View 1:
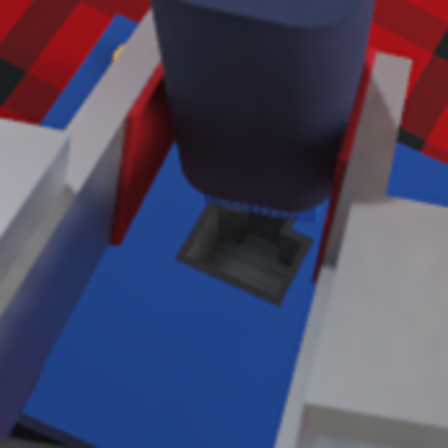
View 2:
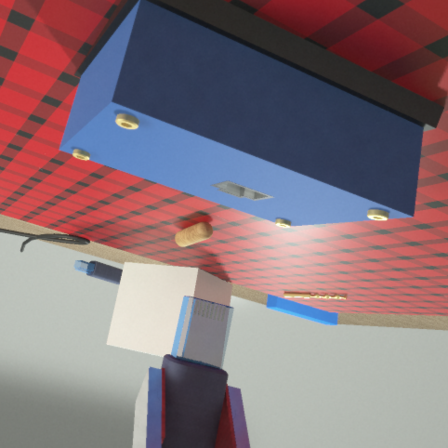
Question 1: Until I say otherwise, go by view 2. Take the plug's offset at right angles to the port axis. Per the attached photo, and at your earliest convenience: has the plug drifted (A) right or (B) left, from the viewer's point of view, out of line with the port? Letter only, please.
B
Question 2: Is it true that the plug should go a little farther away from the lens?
Yes
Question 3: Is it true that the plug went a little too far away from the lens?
No
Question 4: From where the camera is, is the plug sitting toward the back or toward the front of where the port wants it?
front
